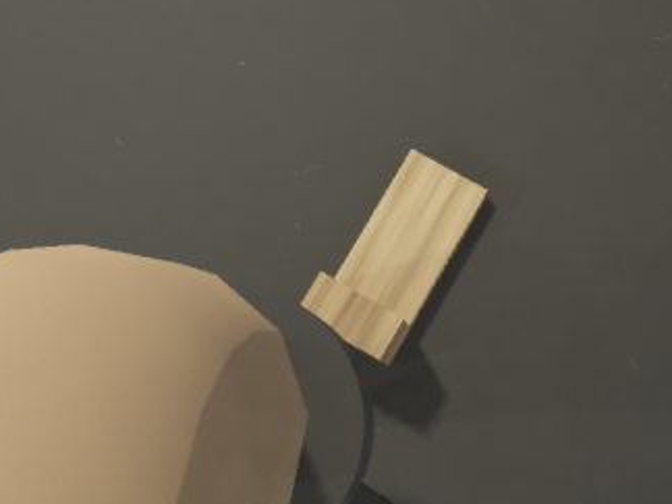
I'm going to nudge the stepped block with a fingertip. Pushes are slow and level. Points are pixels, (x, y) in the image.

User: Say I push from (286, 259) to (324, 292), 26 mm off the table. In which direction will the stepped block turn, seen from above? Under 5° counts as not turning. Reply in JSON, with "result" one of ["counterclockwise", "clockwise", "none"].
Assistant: {"result": "counterclockwise"}
